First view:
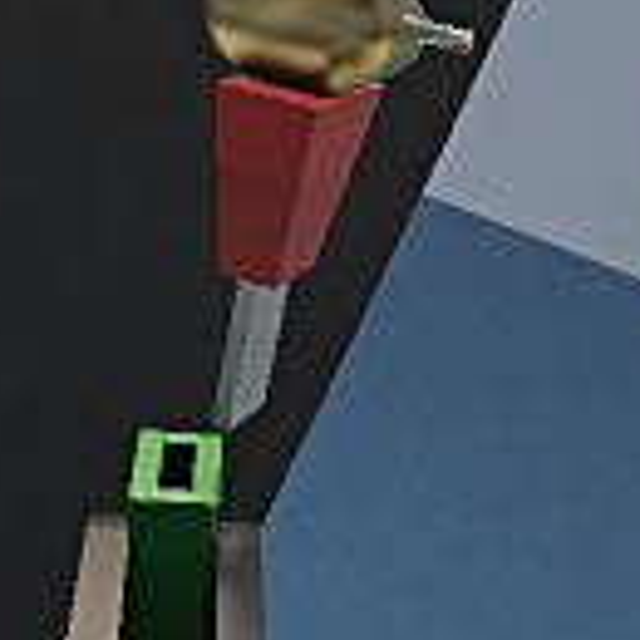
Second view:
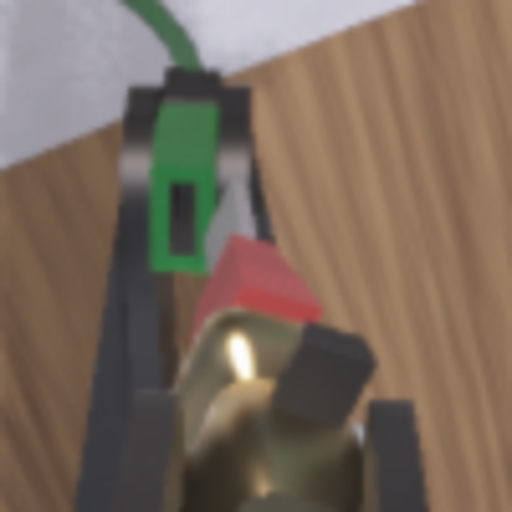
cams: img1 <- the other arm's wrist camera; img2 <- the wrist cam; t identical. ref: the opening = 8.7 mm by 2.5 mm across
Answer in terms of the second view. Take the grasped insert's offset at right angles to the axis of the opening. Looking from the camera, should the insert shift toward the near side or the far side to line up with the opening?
Far side
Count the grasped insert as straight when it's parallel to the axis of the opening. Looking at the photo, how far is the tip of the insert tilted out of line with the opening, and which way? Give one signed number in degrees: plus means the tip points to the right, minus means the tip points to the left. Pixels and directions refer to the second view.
-7°
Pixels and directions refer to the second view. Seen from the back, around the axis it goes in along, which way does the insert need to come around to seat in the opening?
Counterclockwise
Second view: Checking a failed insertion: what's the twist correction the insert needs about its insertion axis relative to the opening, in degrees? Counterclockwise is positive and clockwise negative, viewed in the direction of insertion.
21°
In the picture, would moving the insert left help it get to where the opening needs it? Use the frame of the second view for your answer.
Yes
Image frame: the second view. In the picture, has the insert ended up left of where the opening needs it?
No
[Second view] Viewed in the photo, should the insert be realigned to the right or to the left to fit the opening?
Left
